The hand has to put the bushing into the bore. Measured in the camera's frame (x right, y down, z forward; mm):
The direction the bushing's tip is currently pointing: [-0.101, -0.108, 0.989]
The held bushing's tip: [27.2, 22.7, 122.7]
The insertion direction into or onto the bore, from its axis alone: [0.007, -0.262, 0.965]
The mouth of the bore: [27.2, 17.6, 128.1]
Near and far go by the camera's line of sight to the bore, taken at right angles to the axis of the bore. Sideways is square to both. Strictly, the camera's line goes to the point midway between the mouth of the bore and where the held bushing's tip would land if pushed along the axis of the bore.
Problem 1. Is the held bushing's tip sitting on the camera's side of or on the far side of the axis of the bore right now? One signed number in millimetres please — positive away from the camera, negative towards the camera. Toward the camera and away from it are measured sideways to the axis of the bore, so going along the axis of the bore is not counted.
3
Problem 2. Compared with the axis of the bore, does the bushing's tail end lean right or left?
right
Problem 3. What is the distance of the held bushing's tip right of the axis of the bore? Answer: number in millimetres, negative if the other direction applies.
-1
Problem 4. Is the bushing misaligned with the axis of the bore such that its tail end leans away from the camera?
no
